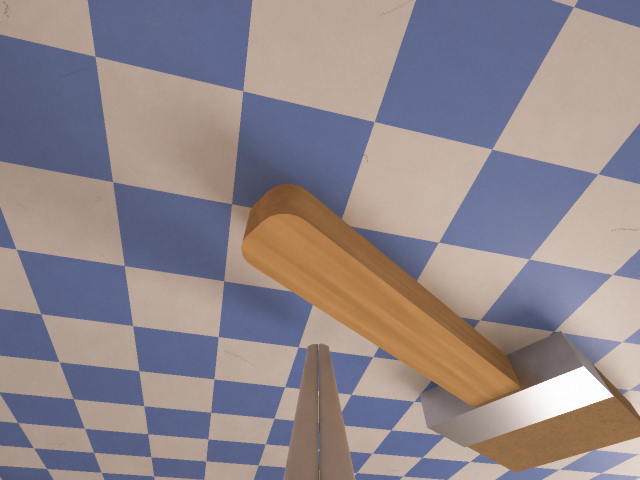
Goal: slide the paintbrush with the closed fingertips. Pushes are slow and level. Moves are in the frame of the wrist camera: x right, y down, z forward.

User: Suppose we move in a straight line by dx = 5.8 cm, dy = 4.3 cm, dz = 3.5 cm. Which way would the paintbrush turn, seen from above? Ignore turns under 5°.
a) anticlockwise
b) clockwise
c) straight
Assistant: a

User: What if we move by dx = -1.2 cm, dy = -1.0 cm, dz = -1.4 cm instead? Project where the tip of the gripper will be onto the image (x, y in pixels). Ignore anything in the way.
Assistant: (275, 331)

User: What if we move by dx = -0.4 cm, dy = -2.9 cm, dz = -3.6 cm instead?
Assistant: (296, 266)

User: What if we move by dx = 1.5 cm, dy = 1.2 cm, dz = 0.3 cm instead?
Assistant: (364, 383)
